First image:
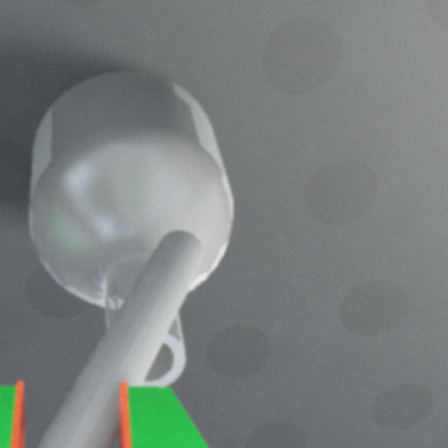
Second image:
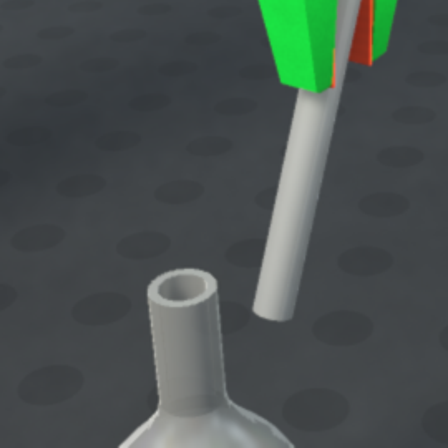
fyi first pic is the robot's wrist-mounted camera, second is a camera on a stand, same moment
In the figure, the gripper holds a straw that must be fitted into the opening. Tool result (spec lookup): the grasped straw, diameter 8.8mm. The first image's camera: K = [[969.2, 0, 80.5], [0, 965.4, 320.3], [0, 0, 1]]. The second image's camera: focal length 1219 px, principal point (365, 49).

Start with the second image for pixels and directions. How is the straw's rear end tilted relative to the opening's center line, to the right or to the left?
right

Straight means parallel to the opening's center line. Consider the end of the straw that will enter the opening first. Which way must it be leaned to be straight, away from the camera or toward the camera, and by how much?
Away from the camera, 12°

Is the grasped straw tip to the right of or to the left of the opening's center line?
right

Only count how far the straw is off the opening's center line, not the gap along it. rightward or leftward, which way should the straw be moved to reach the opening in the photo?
leftward

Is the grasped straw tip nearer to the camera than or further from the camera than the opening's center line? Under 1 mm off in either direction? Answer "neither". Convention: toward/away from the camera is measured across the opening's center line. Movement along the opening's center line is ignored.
nearer

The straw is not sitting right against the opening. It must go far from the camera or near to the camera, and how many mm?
Far from the camera, by 23.5 mm.
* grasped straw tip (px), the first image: (181, 251)
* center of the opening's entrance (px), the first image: (147, 360)
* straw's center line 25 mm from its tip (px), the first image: (146, 315)
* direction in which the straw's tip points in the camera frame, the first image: [0.32, -0.49, 0.81]
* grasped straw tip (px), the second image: (272, 312)
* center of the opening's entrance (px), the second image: (182, 287)
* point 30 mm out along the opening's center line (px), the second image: (171, 173)
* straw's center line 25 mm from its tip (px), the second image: (296, 203)
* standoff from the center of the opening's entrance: 6.0 mm
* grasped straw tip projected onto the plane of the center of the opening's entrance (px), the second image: (274, 335)
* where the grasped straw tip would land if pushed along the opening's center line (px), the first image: (178, 235)
